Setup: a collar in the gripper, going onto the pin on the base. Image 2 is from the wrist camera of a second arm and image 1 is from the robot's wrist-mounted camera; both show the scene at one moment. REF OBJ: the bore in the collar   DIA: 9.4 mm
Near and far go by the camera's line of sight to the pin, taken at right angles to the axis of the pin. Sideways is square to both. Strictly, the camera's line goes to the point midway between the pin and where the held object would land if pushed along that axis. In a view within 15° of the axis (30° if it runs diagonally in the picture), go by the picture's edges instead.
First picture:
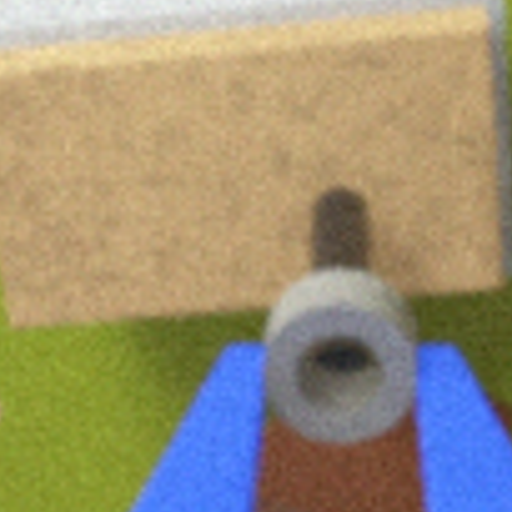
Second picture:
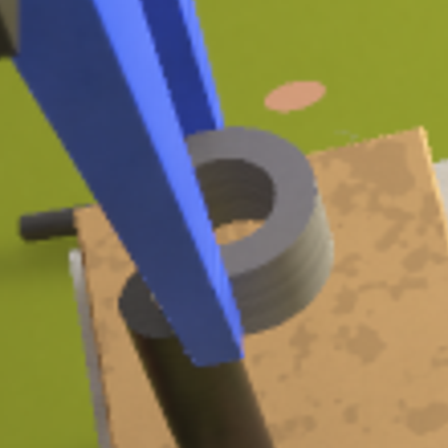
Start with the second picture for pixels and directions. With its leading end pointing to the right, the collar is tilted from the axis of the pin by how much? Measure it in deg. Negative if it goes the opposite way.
-1
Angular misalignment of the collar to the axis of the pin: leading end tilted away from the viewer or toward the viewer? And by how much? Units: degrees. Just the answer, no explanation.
Toward, 2°
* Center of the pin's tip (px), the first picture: [340, 378]
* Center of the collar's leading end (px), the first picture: [342, 336]
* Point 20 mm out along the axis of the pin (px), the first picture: [339, 472]
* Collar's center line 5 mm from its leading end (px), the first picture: [341, 357]
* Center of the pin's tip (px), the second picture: [167, 297]
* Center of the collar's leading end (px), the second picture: [241, 263]
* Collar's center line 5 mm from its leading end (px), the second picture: [229, 229]
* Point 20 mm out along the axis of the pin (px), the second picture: [114, 164]
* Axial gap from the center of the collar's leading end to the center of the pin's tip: 4 mm
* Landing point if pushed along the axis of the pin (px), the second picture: [249, 286]
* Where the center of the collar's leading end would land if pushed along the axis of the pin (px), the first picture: [342, 321]
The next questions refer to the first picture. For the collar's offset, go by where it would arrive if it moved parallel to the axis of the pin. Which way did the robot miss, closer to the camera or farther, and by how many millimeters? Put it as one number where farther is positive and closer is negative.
-7 mm
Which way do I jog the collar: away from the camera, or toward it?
away
